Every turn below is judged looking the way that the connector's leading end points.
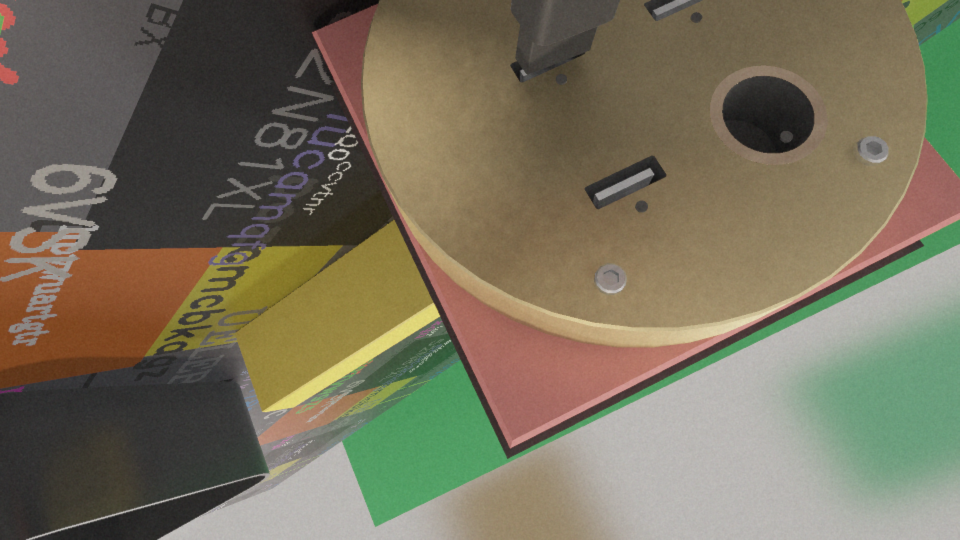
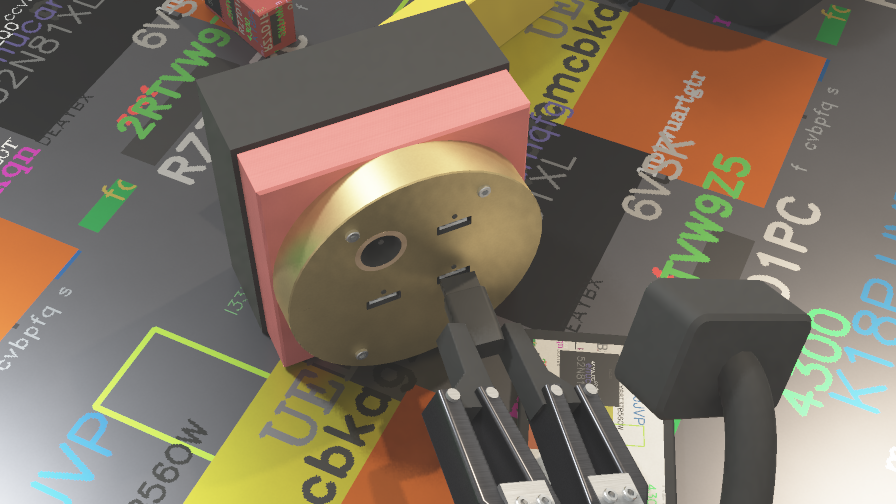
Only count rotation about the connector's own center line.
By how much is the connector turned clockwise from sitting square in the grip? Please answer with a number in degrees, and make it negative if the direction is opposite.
-28.1

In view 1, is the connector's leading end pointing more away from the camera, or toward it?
away
